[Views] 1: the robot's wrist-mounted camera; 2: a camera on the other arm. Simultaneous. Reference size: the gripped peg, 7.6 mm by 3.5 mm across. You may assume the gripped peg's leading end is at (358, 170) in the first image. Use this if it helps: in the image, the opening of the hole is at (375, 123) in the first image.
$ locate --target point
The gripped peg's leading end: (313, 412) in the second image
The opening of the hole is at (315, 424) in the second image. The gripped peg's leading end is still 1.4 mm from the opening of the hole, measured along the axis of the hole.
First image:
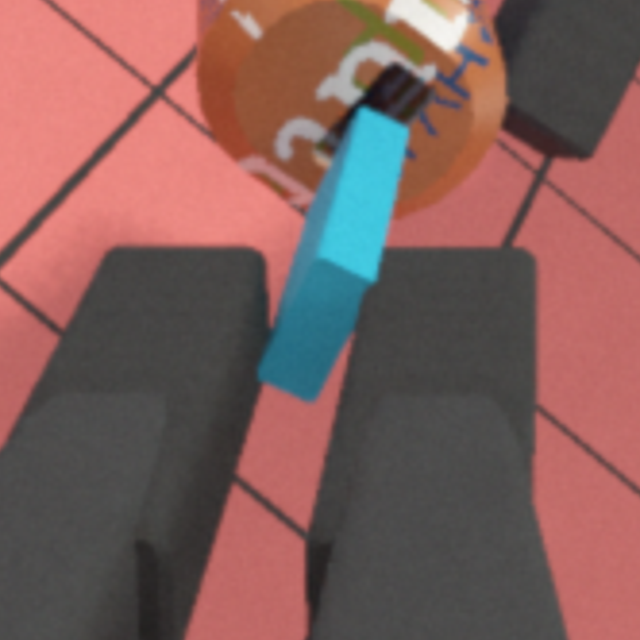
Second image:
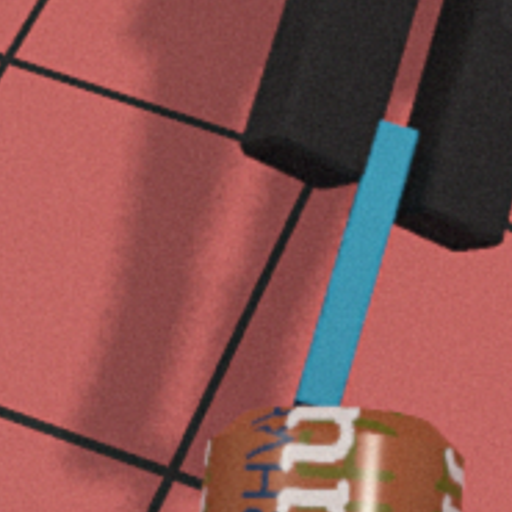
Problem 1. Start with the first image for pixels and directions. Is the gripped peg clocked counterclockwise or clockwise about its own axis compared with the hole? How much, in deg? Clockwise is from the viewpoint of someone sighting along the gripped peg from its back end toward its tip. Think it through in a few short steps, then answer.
Across its tip, its midline runs from (333, 158) to (383, 182)
Matched to the hole, that would run from (337, 152) to (380, 188)
So it's rolled about 14° counterclockwise
=> counterclockwise, 14°
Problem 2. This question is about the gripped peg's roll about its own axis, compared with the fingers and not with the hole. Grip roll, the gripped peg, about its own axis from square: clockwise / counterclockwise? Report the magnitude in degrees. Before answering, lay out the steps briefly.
Across its tip, its midline runs from (333, 158) to (383, 182)
Square in the fingers, that would run from (330, 170) to (386, 170)
So it's rolled about 27° clockwise
=> clockwise, 27°
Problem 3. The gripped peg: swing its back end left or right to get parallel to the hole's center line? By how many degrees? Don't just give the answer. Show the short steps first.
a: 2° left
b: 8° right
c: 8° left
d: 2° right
Tip at (358, 170)
20 mm back along its center line: (323, 300)
If it were straight, that would be at (381, 347)
The difference has a component of 50.4 px left
At about 18.83 px/mm, that's 50.4 / 18.83 = 2.7 mm
Its back end leans asin(2.7 / 20) = 8° that way, so its tip points right
=> b
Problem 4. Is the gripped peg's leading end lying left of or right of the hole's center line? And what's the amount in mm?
left, 1.4 mm
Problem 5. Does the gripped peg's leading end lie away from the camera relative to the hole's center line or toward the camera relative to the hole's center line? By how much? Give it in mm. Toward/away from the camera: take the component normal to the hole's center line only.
away, 2.3 mm
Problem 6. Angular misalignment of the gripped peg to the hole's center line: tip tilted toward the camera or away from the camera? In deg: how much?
away, 9°
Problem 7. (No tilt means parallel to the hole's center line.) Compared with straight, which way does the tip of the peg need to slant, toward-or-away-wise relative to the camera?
Toward the camera
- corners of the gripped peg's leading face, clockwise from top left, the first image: (360, 105), (410, 130), (357, 234), (307, 210)
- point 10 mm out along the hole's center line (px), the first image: (386, 202)
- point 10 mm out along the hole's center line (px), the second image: (325, 300)
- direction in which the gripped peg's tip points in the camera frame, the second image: [-0.25, 0.92, -0.29]
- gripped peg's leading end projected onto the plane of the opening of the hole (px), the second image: (312, 430)
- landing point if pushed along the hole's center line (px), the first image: (357, 159)
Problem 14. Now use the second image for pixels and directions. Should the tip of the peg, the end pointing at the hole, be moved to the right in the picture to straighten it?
Yes
